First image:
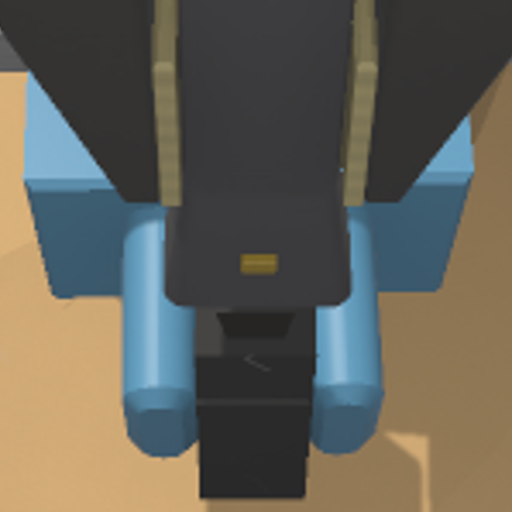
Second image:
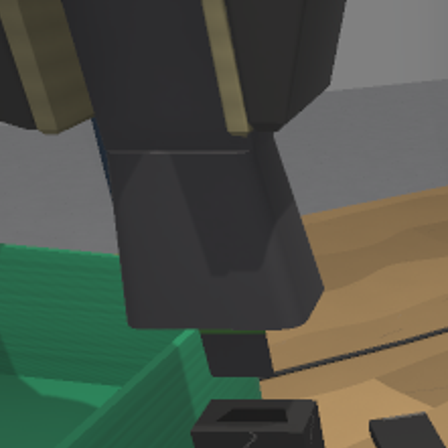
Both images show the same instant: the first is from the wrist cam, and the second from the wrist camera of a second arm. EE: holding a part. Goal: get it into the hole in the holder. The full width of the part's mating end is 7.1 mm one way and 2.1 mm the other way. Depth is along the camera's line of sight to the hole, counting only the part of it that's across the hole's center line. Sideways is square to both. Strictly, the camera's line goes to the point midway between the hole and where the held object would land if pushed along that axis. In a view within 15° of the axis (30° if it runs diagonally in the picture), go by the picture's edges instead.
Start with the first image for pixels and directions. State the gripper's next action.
It's lined up and straight, so slide it straight in.
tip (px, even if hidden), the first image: [255, 297]
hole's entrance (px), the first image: [255, 325]
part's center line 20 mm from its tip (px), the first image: [259, 180]
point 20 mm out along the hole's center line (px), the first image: [258, 215]
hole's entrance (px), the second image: [255, 415]
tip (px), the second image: [246, 372]
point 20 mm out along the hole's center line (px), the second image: [216, 244]
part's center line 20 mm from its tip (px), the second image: [203, 187]
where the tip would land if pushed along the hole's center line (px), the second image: [255, 415]
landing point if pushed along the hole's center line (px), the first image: [255, 325]

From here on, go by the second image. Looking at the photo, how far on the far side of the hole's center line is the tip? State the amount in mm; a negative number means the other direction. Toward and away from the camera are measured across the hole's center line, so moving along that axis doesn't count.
0
